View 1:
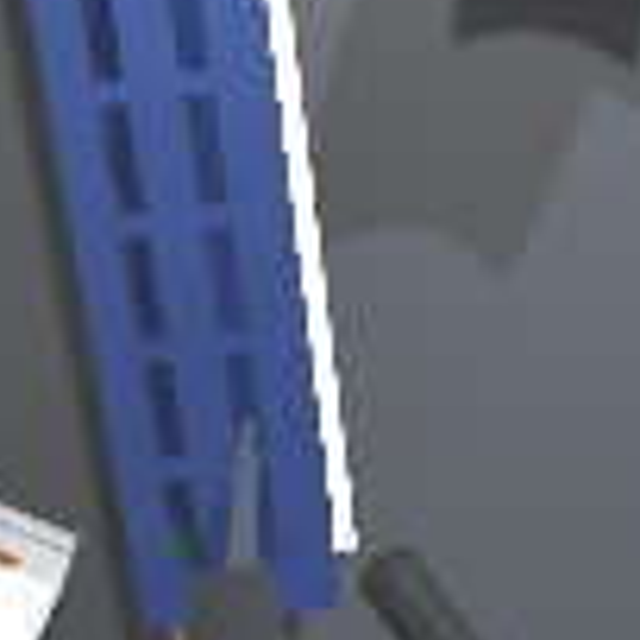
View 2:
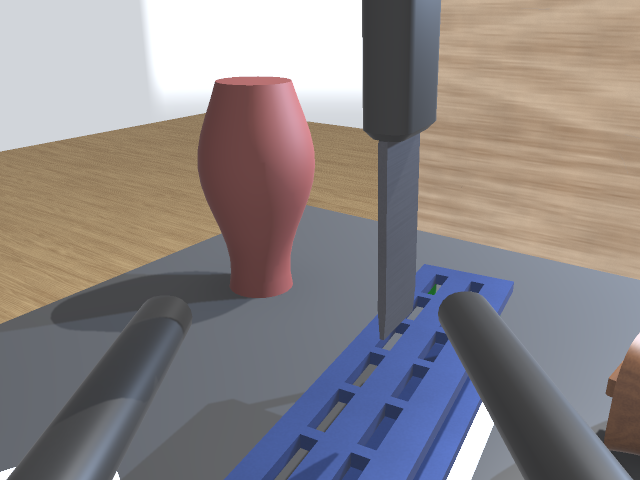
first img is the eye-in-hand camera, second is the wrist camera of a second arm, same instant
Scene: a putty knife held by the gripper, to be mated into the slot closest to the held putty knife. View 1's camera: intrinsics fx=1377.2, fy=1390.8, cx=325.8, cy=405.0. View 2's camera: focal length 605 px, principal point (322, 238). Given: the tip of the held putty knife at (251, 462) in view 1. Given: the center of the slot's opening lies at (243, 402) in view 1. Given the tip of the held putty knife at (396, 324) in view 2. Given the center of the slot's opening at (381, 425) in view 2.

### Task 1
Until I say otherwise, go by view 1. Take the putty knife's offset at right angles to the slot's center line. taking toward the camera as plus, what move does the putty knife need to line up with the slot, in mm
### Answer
-1 mm
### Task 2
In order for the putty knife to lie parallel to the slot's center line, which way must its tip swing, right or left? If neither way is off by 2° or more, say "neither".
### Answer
neither
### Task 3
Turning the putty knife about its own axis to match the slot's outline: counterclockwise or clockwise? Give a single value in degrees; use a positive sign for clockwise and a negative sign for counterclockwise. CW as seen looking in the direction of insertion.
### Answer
-5
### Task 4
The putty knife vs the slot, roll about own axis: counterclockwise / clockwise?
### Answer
clockwise
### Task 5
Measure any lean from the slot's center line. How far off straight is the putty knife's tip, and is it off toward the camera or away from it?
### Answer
3°, toward the camera
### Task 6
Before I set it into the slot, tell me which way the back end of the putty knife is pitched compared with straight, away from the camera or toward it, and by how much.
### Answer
Away from the camera by 3°
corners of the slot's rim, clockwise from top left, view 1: (220, 353), (250, 350), (264, 449), (235, 453)
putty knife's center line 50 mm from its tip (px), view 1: (238, 620)
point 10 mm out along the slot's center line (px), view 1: (241, 420)
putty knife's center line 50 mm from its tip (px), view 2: (400, 135)
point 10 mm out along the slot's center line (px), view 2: (382, 395)
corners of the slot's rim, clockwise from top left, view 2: (385, 403), (403, 408), (376, 450), (356, 443)
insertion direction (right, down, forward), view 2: [0.00, 0.93, 0.36]
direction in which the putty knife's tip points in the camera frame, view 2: [0.03, 0.92, 0.40]
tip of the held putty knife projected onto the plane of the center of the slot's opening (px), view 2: (391, 427)
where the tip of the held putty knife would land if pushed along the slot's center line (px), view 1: (256, 397)
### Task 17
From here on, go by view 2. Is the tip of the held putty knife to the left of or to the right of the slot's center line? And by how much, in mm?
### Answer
right, 3 mm
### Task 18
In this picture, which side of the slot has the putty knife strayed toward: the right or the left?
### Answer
It has strayed toward the right.
